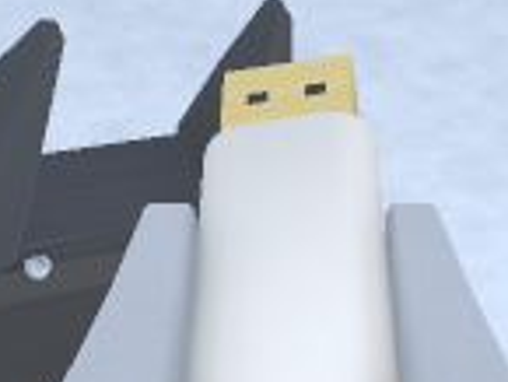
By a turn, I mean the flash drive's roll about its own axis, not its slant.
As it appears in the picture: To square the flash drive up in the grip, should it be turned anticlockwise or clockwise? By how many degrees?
10° clockwise
